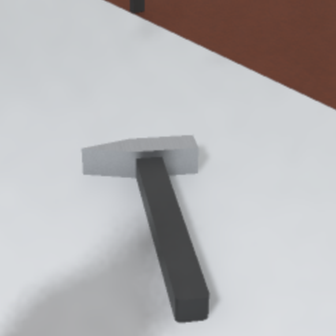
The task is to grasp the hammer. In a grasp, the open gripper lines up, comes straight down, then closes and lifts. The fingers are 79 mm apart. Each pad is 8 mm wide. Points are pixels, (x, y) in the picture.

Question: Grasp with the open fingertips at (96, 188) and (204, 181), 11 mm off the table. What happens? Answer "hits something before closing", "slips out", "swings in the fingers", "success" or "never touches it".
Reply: success
